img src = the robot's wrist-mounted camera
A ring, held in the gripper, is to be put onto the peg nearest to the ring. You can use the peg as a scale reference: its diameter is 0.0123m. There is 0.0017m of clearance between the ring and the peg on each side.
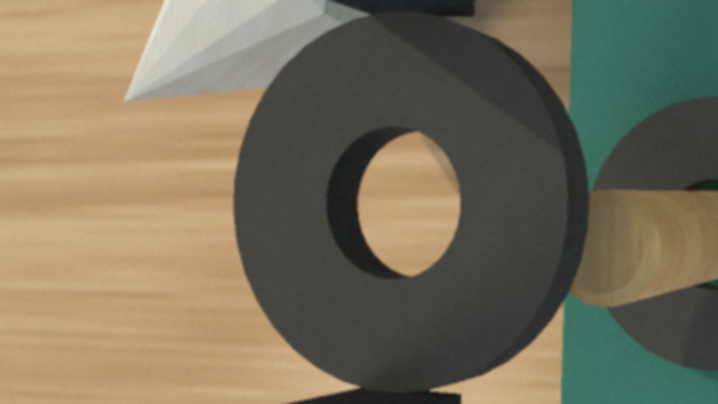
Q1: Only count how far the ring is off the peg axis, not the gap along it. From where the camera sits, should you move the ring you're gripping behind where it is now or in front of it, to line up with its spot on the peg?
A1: In front
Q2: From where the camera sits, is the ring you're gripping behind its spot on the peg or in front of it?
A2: Behind
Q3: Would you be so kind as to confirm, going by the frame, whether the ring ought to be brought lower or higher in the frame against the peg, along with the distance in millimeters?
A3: Lower, 5.8 mm
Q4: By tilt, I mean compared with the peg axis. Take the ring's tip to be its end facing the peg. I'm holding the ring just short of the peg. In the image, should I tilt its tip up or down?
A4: Up
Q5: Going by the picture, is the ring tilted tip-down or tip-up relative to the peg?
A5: tip-down
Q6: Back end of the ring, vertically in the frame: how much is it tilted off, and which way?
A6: 2°, up
